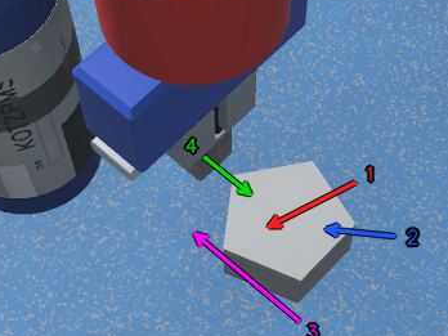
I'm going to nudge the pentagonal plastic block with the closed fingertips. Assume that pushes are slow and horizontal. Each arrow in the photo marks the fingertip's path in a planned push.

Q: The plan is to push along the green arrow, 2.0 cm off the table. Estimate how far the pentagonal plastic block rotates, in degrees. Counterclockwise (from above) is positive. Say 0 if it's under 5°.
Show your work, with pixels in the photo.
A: The push goes from [205, 157] to [249, 193].
In the photo, it goes mostly right.
The center of mass is at [283, 230]. Projected to the push's height, it's at [284, 221].
The push's line passes through the center of mass.
Pushing right, through the center of mass, slides it with almost no turn.
Answer: 0
